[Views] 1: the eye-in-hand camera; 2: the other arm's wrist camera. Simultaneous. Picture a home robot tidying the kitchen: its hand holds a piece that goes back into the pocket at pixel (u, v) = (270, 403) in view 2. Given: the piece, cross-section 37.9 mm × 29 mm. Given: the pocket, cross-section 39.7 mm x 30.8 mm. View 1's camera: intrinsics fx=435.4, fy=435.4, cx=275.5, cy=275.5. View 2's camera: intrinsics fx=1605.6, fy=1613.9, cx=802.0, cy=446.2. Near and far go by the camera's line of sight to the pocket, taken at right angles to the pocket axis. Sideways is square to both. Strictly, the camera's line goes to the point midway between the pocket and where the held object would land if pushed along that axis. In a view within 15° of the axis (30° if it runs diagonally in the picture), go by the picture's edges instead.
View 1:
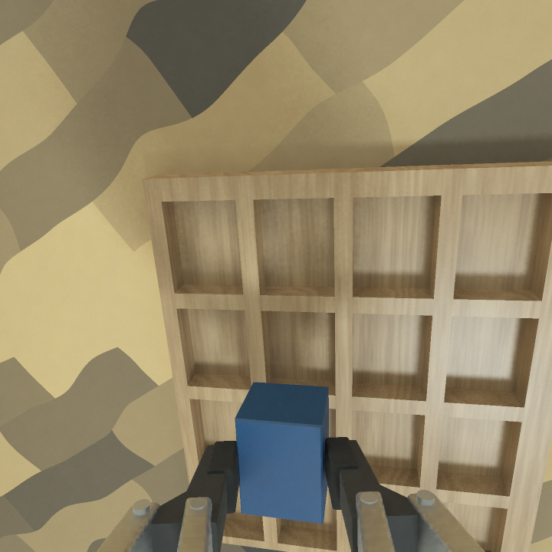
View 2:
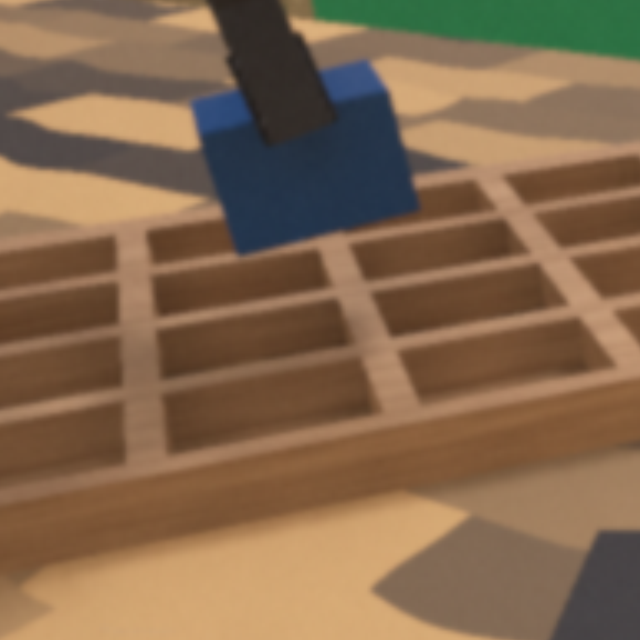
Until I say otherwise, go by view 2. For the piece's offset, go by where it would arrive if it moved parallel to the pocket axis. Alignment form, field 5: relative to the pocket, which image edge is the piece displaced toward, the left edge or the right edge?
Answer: Right edge

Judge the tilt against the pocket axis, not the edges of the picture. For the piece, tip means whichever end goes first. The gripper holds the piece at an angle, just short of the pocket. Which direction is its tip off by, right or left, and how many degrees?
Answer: Right, 5.7 degrees

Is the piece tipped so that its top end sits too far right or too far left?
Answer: left

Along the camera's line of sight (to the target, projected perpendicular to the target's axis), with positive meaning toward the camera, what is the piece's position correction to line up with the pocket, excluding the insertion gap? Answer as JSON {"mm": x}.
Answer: {"mm": 38}

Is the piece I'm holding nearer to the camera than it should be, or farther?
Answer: It's farther than it should be.
